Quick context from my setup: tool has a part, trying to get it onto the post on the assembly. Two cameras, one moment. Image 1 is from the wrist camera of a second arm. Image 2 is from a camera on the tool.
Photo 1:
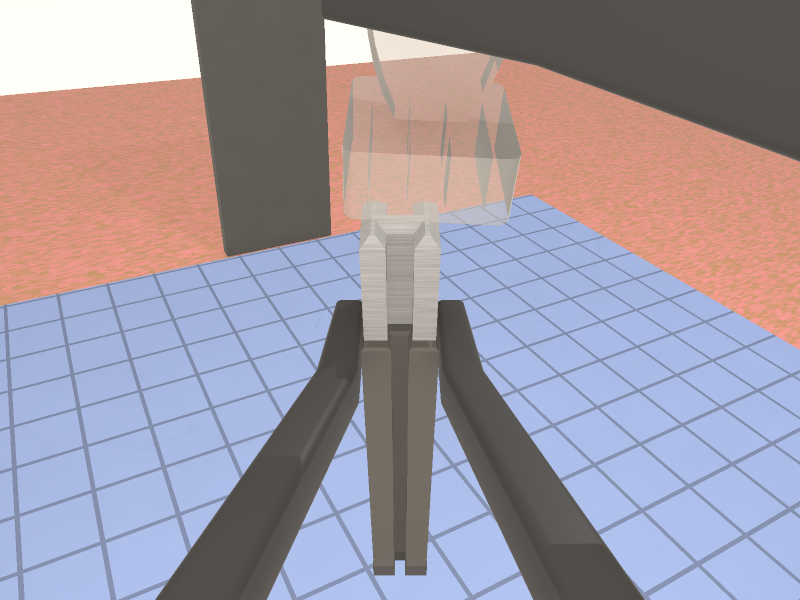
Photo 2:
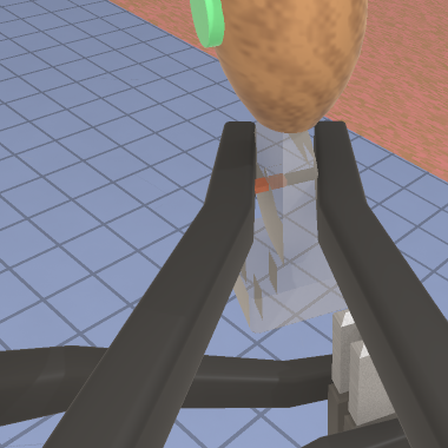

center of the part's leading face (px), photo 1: (424, 178)
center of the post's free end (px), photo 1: (399, 217)
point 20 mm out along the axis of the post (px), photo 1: (399, 117)
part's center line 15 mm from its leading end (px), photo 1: (433, 72)
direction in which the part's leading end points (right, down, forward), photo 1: [-0.05, 0.74, 0.67]
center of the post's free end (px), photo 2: (375, 319)
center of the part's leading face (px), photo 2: (285, 283)
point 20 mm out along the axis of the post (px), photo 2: (378, 253)
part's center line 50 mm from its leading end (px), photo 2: (284, 68)
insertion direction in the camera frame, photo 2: [0.03, 0.84, 0.54]
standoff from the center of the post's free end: 22.3 mm
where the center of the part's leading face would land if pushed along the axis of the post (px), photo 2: (288, 359)
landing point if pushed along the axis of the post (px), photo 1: (420, 298)
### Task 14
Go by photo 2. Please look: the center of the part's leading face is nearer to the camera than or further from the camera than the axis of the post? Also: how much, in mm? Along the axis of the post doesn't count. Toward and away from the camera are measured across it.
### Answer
nearer, 12.4 mm
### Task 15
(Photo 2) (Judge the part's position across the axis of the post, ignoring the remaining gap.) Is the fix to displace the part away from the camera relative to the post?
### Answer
Yes
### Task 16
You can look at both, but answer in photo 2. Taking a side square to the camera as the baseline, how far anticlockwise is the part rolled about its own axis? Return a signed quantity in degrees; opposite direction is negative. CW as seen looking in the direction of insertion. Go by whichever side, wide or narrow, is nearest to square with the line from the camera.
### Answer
20
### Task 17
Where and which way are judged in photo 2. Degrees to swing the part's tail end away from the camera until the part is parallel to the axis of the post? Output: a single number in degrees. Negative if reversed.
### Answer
3
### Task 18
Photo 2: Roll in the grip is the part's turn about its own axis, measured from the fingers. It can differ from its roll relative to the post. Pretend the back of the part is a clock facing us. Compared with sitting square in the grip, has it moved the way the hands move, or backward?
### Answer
It has moved backward, 20°.
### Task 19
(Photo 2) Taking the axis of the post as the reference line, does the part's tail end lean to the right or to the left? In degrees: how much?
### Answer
right, 1°
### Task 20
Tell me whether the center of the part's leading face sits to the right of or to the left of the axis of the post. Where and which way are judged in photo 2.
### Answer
left
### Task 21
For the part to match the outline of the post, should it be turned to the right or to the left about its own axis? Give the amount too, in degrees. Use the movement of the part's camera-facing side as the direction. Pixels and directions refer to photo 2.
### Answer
0°
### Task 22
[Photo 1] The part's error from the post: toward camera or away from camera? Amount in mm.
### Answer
Toward camera, 22.6 mm.
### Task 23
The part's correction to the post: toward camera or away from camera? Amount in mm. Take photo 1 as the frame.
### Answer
Away from camera, 22.6 mm.
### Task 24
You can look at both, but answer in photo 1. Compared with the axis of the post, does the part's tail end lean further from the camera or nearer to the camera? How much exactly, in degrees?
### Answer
0°
